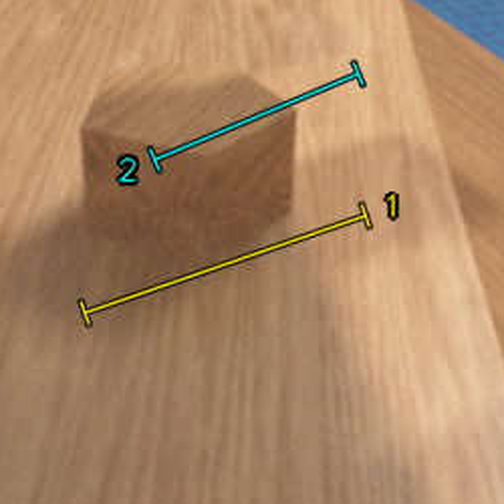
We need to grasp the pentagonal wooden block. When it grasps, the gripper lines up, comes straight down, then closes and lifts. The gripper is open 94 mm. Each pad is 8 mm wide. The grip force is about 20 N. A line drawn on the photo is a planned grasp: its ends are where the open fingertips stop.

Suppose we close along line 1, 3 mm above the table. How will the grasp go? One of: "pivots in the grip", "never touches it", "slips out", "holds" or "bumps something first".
slips out
